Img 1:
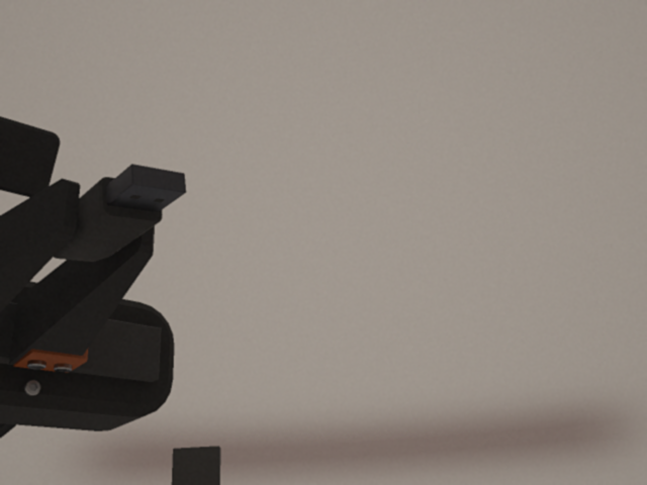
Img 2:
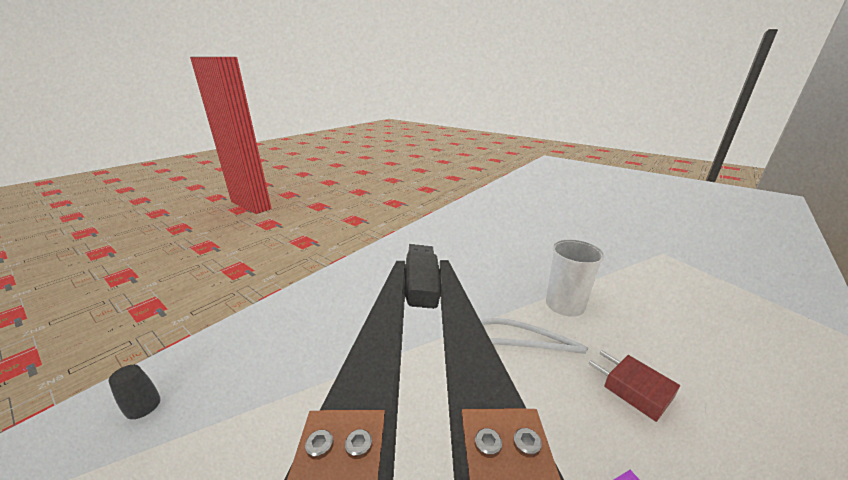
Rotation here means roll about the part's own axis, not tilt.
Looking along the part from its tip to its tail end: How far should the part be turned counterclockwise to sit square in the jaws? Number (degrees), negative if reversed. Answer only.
-8

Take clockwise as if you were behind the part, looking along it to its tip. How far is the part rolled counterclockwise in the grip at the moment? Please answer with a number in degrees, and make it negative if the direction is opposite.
-8

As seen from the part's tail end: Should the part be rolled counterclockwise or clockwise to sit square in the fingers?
counterclockwise

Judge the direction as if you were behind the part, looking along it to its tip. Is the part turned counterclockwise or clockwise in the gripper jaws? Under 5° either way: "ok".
clockwise
